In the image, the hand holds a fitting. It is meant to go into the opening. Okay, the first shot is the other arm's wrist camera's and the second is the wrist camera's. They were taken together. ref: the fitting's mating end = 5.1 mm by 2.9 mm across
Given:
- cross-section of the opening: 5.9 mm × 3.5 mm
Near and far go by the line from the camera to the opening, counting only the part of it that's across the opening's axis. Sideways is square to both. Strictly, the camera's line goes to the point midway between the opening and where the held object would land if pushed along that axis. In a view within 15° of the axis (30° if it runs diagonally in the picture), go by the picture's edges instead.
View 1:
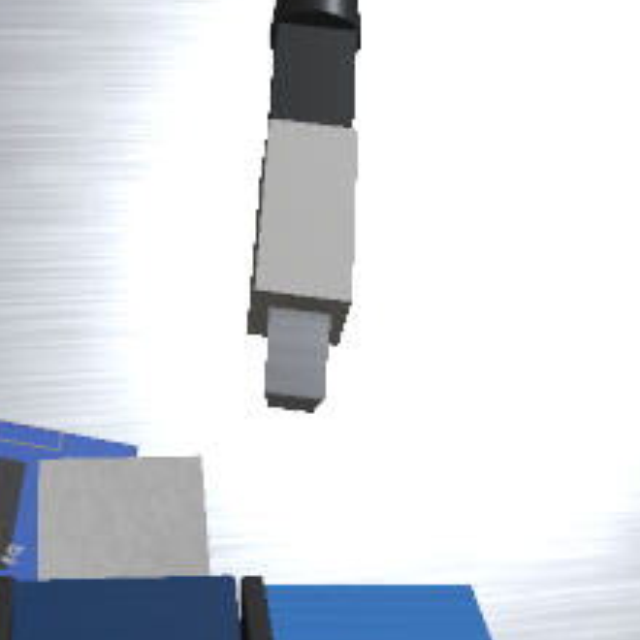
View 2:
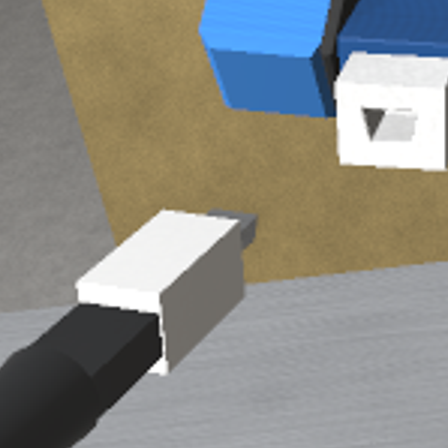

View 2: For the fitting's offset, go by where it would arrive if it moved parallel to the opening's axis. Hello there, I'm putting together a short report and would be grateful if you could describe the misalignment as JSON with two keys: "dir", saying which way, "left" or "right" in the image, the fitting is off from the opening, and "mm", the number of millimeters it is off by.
{"dir": "left", "mm": 9}
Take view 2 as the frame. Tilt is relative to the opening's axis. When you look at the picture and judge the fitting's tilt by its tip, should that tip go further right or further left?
The tip should go further left.
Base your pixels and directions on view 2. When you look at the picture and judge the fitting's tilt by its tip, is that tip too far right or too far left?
The tip is too far right.
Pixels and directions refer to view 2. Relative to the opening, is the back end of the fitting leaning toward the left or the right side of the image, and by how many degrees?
Toward the left side, 9 degrees
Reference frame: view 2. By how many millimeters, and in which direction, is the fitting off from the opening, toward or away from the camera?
14 mm away from the camera
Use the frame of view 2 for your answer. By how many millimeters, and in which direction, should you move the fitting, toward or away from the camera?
14 mm toward the camera
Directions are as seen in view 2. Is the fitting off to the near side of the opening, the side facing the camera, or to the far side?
far
